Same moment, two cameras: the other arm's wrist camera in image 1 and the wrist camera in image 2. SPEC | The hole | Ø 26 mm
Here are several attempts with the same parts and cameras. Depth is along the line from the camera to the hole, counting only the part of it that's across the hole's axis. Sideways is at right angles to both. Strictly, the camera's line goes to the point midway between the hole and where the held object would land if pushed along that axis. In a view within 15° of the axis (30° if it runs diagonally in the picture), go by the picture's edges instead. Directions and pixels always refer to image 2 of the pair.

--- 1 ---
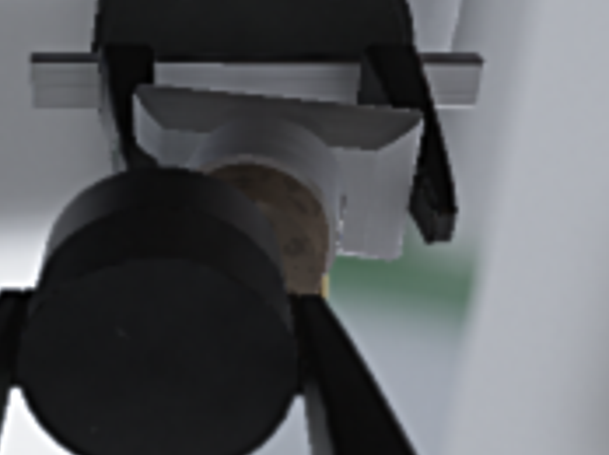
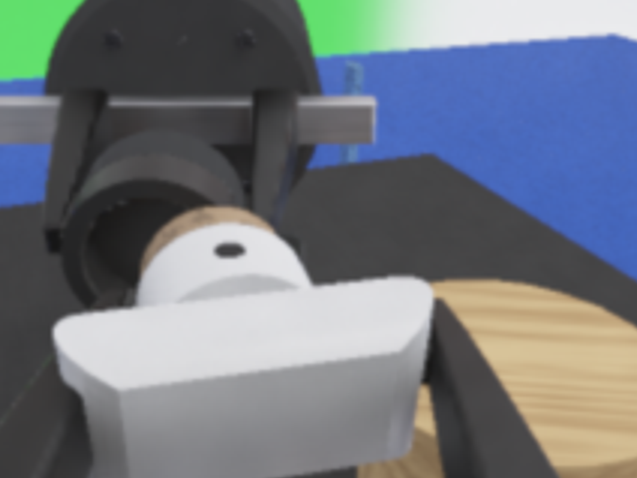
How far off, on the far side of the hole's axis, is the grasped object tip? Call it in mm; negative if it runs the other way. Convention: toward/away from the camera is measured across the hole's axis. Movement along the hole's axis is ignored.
-5.8
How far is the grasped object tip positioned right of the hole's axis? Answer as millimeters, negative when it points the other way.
10.9
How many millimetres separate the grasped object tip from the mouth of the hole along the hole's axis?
8.4 mm

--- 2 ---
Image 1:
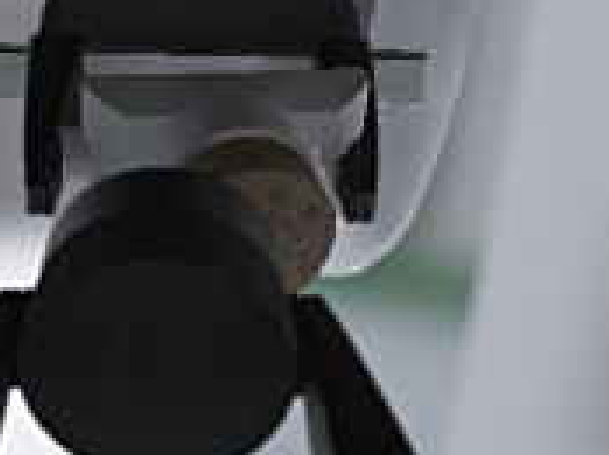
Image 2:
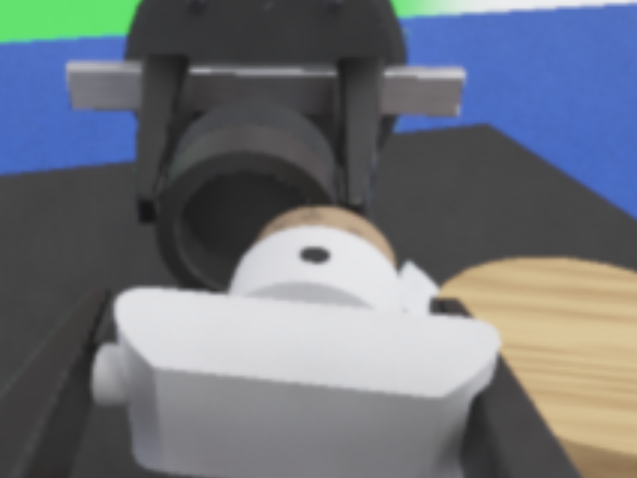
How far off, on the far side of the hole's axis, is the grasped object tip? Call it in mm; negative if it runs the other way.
0.5
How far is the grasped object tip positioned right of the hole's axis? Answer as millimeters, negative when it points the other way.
13.9
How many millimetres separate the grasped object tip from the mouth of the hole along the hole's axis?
8.8 mm

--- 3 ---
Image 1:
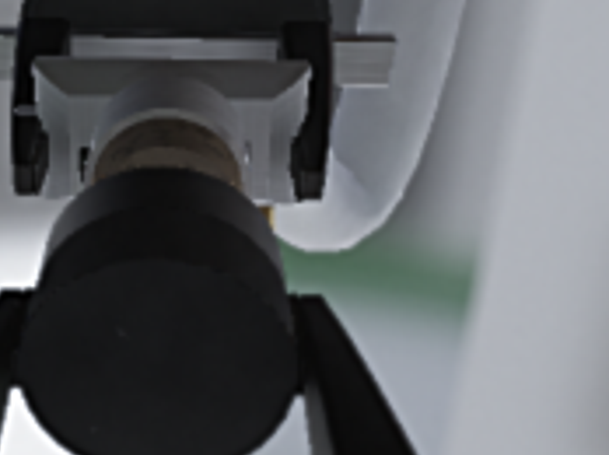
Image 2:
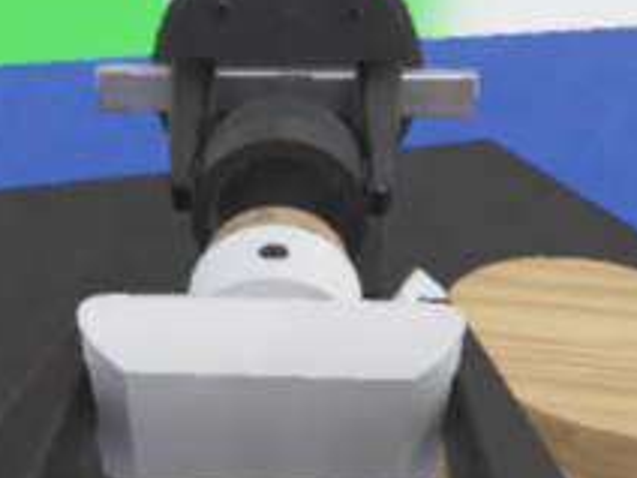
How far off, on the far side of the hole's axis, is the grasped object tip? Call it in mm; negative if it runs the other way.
0.0
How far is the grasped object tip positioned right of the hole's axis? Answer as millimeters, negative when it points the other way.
0.0
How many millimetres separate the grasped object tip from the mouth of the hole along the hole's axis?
17.4 mm

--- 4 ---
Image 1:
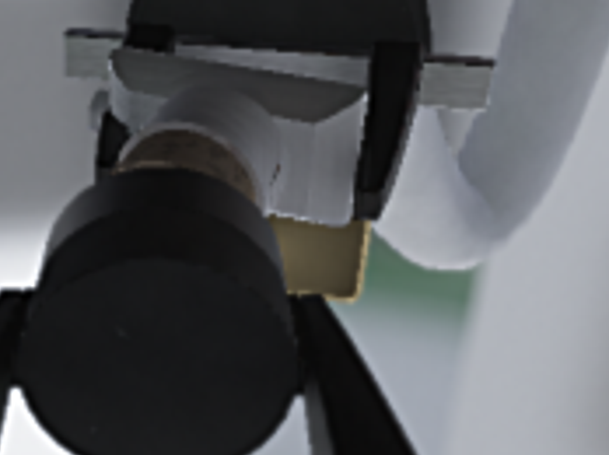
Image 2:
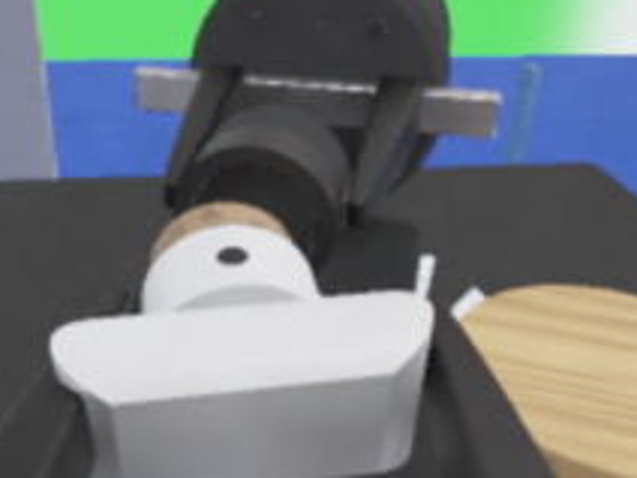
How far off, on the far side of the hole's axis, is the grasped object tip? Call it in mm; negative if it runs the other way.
-5.1
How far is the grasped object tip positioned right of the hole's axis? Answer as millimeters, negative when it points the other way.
-2.3
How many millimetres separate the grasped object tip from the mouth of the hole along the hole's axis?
24.9 mm

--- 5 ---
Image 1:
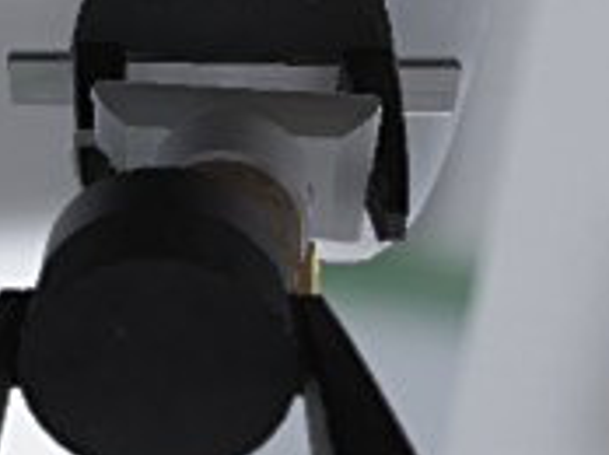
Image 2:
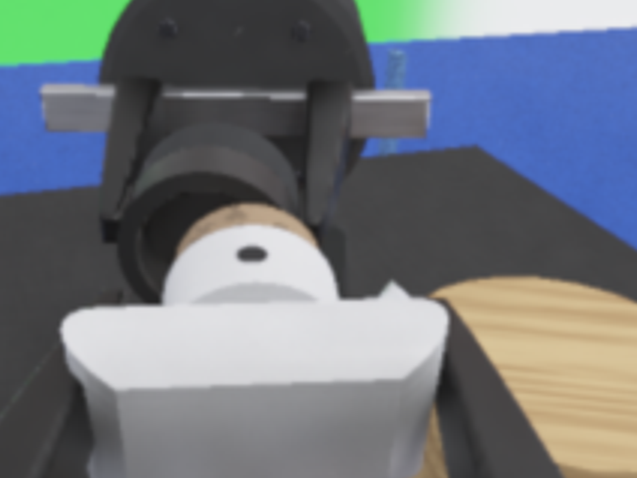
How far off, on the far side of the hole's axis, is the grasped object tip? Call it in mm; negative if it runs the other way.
-4.9
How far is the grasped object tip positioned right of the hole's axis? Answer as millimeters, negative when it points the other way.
7.7
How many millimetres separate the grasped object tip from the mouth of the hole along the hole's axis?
9.1 mm
